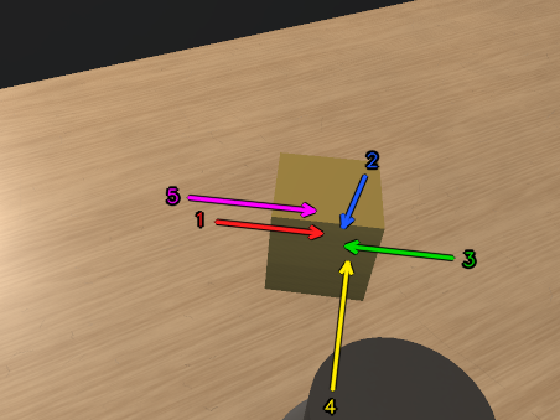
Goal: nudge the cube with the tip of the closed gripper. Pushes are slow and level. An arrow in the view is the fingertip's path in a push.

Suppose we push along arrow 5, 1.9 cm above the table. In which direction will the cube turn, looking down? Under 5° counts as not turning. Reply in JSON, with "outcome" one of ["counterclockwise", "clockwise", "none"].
{"outcome": "clockwise"}

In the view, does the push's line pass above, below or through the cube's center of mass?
Above it

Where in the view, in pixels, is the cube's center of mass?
(321, 226)

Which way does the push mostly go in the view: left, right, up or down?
right

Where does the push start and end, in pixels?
From (189, 197) to (313, 210)
